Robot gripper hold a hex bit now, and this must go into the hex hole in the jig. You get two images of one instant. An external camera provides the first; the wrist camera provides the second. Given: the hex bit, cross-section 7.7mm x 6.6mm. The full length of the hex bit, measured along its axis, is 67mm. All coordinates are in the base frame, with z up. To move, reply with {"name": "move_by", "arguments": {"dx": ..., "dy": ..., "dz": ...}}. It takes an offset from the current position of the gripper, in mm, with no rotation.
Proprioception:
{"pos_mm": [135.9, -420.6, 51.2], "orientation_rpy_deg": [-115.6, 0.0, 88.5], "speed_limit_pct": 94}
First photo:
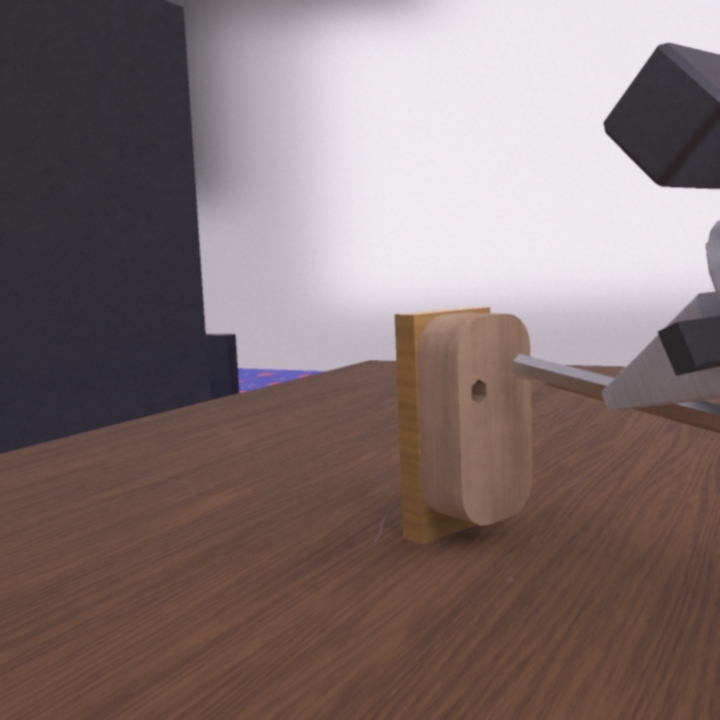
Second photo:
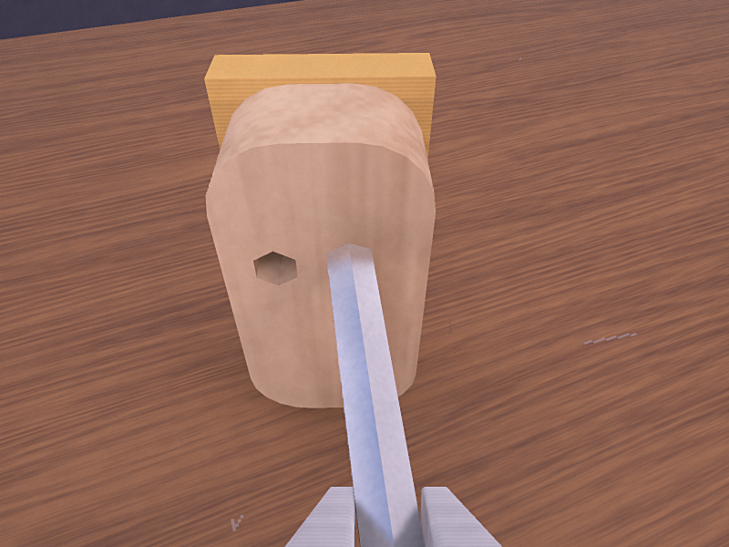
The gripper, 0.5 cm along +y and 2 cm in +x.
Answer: {"name": "move_by", "arguments": {"dx": 20.0, "dy": 5.0, "dz": 0.0}}

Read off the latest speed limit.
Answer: 94%
